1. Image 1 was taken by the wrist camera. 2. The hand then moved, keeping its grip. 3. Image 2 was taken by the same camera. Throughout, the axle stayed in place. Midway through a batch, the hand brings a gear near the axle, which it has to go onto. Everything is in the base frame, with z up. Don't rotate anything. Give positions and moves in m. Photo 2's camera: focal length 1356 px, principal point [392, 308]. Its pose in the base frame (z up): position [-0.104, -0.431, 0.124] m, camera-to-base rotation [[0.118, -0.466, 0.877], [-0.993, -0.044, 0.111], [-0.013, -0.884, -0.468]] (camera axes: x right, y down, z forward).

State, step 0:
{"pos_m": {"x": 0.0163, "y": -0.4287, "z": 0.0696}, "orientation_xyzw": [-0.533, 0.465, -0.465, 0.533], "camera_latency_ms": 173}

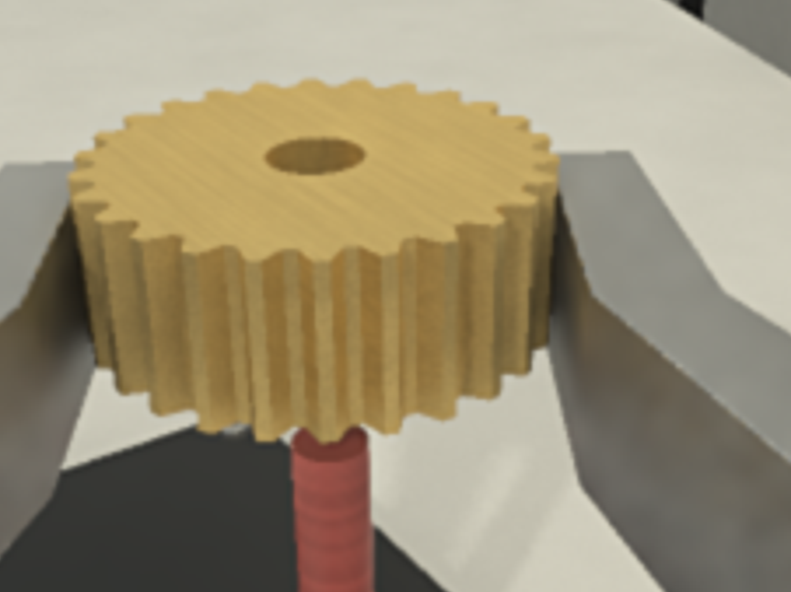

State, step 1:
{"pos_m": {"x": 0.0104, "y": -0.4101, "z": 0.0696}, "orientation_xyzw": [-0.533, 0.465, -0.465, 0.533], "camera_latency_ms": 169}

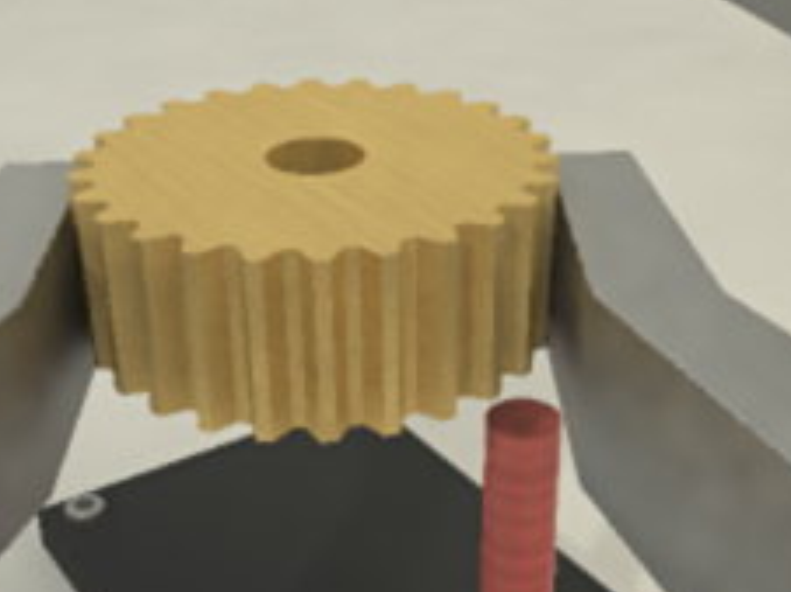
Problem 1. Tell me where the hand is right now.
{"x": 0.0104, "y": -0.4101, "z": 0.0696}
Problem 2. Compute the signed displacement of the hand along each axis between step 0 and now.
{"x": -0.0059, "y": 0.0186, "z": 0.0000}
